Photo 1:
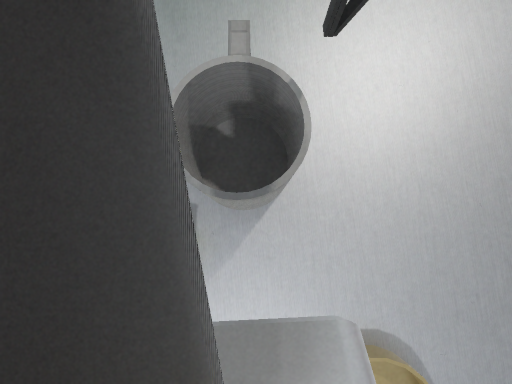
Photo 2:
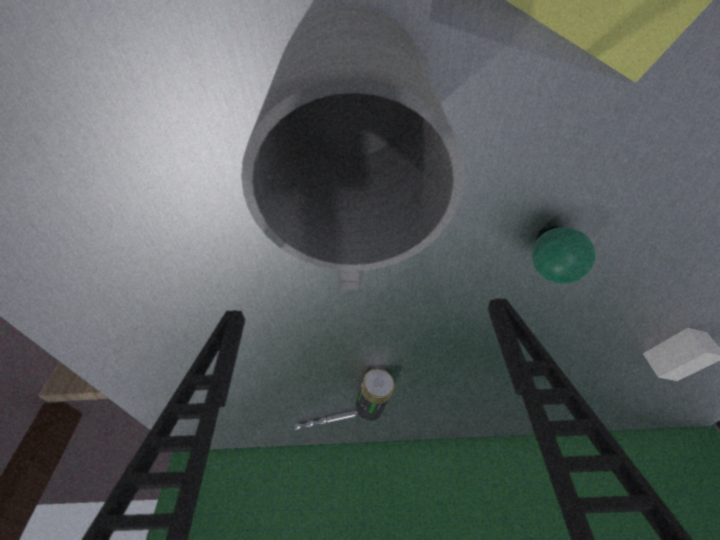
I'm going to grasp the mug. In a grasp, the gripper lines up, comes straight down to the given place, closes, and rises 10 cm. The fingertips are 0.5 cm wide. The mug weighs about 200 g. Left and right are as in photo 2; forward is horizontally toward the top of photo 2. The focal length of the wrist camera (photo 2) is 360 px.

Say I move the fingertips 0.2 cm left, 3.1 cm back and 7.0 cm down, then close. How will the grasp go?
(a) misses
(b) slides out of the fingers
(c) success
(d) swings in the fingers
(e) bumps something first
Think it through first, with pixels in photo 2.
Open fingertips: (278, 245) and (435, 238)
Their height above the table: 4.4 cm
Way in: clear.
The fingers overlap it by 3.5 cm from their tips.
Width at the pads: 1.1 cm
Once gripped, the pads press on it head-on.
Weight: about 200 g
Center of mass: (351, 140), 5.7 cm horizontally from the middle of where it's gripped
The pads can hold that.
Answer: c

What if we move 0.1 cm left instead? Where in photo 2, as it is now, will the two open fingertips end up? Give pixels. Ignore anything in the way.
(240, 314) and (485, 303)

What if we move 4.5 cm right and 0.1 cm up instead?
(370, 313) and (615, 302)
